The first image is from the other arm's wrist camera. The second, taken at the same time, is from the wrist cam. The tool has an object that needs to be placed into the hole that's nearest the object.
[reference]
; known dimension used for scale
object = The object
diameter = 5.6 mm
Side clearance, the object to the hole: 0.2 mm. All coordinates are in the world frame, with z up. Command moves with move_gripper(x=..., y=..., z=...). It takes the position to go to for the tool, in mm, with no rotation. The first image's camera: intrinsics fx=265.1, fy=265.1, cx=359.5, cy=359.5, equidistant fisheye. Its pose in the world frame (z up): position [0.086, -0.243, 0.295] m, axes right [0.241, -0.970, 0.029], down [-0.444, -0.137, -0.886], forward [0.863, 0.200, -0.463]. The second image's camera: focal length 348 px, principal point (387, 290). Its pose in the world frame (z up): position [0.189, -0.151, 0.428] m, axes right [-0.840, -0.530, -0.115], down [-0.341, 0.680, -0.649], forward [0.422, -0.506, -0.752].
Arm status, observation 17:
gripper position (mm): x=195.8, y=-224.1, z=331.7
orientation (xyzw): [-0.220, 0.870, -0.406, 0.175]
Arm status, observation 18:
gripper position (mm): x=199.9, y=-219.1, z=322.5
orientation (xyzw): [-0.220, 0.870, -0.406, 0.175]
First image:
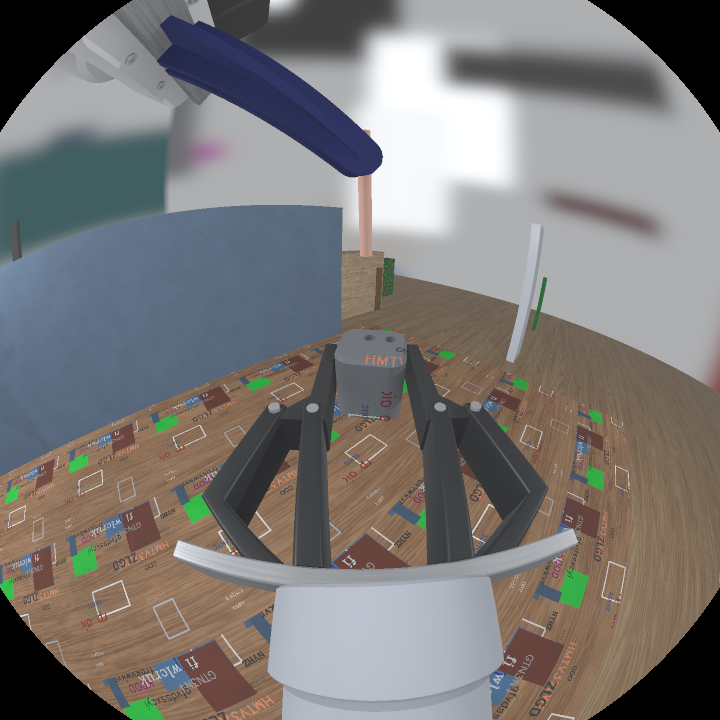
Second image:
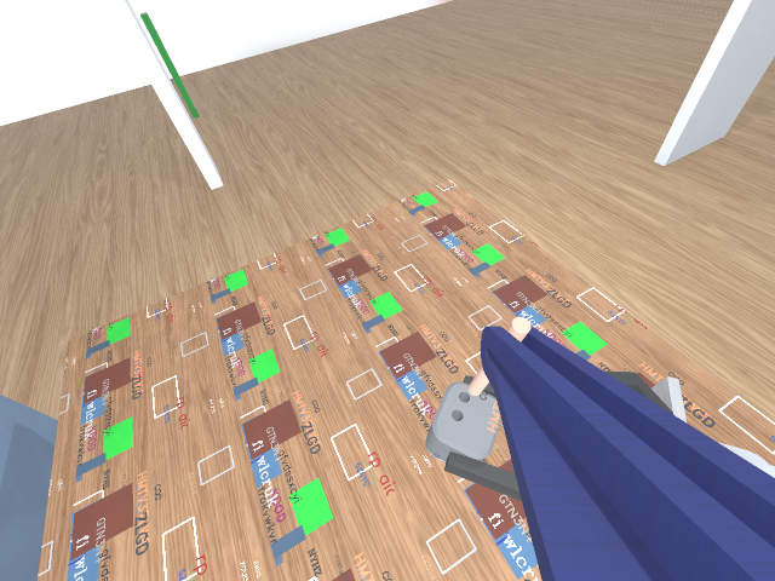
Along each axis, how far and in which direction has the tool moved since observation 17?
x=4.1, y=5.0, z=-9.2

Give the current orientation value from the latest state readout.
[-0.220, 0.870, -0.406, 0.175]

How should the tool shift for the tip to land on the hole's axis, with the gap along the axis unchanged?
move_gripper(x=200.6, y=-221.1, z=322.6)

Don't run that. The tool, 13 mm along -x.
move_gripper(x=186.9, y=-219.1, z=322.5)
